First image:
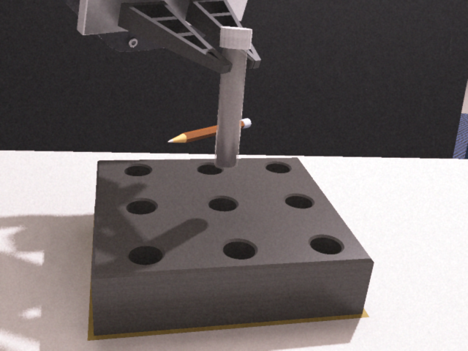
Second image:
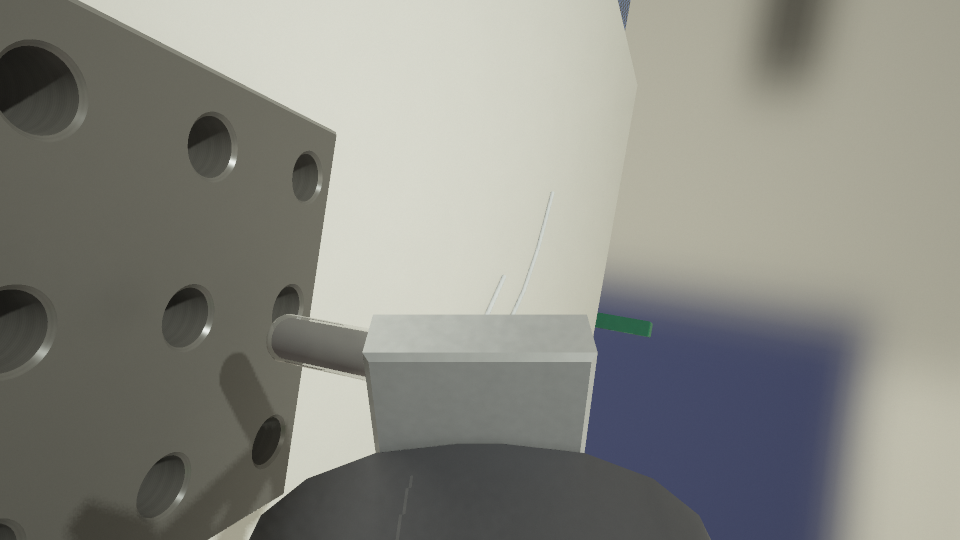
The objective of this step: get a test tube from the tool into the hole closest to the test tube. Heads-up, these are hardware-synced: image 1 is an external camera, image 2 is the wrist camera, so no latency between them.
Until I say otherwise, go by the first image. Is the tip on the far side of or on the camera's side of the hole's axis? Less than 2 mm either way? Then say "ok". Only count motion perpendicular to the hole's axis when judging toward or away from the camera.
camera's side

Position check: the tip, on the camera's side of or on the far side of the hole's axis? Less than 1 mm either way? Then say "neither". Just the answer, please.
camera's side

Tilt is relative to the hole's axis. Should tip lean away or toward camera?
away

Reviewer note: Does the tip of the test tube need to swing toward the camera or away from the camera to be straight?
The tip needs to swing 8° away from the camera.

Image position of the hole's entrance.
[222, 203]

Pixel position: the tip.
[225, 166]

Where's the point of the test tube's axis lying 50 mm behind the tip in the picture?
[234, 57]

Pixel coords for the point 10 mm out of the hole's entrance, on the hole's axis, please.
[223, 185]

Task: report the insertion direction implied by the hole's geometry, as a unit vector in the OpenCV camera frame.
[-0.08, 0.90, 0.44]

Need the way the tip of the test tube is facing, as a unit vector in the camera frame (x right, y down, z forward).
[-0.08, 0.95, 0.32]

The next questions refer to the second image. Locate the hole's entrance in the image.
[189, 318]

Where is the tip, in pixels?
[281, 337]

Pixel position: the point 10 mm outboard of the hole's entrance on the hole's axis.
[226, 325]

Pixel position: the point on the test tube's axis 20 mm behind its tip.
[355, 351]

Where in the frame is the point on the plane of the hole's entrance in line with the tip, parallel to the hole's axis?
[201, 320]

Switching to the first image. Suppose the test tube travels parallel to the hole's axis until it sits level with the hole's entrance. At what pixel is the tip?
[222, 207]

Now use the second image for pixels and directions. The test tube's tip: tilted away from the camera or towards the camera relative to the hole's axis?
away

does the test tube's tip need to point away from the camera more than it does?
no
